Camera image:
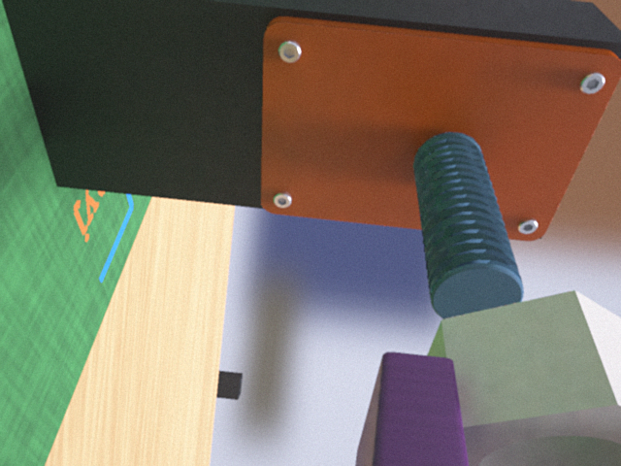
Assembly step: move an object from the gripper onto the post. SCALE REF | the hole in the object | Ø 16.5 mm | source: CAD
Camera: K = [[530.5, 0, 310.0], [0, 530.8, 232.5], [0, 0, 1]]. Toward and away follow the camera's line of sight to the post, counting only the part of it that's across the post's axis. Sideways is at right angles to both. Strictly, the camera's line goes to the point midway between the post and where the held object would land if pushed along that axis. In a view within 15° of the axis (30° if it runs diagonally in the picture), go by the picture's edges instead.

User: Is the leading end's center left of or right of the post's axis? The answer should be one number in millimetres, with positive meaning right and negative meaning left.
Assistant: 4.7
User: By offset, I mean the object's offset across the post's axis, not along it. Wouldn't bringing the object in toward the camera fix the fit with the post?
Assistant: No
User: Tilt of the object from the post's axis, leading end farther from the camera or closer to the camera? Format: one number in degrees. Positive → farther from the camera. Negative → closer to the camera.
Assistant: -4
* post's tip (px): (476, 299)
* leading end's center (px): (526, 361)
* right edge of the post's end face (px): (521, 291)
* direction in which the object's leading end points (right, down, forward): [0.06, -0.70, 0.71]
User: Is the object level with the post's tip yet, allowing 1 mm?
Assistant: no
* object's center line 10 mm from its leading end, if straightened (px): (546, 434)
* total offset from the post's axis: 10.5 mm
